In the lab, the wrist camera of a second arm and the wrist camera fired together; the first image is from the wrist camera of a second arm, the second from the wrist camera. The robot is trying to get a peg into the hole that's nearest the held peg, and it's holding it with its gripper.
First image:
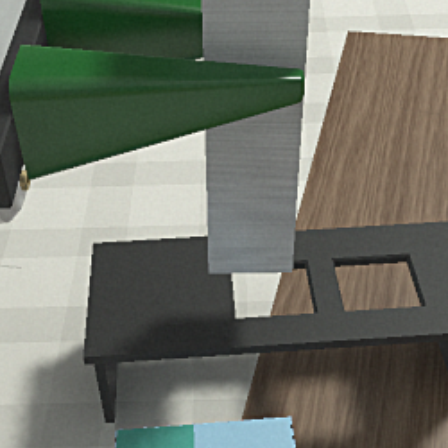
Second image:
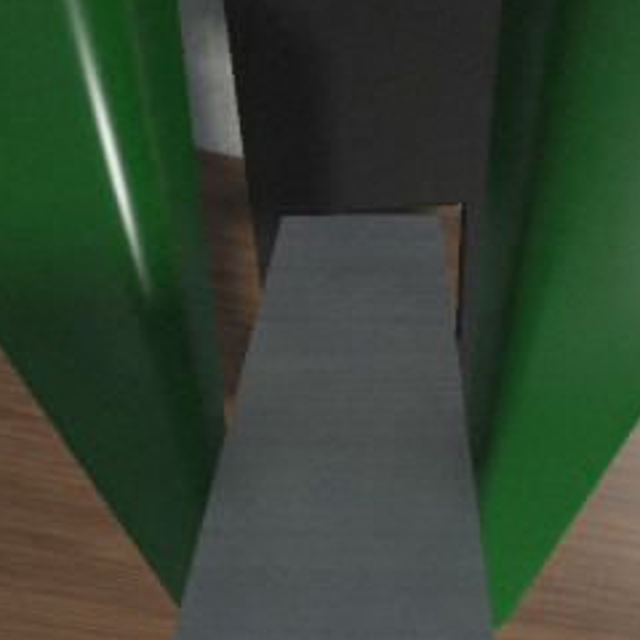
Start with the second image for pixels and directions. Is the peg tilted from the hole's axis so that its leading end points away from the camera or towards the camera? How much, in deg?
1 deg towards
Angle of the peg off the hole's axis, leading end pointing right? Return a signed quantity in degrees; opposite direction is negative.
3
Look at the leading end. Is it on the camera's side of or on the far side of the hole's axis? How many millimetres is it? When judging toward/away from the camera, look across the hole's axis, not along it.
7.6 mm to the camera's side
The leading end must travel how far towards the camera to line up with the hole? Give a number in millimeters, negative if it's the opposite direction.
-7.6
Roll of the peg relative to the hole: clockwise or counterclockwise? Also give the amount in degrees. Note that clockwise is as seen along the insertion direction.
3 deg clockwise
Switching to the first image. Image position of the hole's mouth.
[272, 288]
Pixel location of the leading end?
[249, 245]
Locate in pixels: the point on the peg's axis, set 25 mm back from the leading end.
[250, 174]
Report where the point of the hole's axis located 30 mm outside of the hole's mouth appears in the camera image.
[272, 208]
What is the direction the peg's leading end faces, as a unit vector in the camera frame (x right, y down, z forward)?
[-0.01, 0.70, 0.72]
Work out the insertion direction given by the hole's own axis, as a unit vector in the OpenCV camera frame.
[0.02, 0.73, 0.68]
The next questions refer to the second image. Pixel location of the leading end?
[360, 291]
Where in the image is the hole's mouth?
[394, 279]
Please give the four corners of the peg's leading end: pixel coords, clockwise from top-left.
[282, 215], [440, 214], [429, 359], [291, 358]
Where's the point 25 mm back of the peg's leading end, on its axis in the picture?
[356, 372]
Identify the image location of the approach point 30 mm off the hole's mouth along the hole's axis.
[405, 354]
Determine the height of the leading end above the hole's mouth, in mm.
22.2
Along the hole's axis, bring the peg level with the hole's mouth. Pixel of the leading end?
[357, 241]
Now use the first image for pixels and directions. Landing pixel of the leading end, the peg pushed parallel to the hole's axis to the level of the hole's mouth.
[250, 303]
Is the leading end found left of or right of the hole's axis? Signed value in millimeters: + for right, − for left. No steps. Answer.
-6.7
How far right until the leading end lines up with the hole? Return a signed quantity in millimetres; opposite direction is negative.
6.7
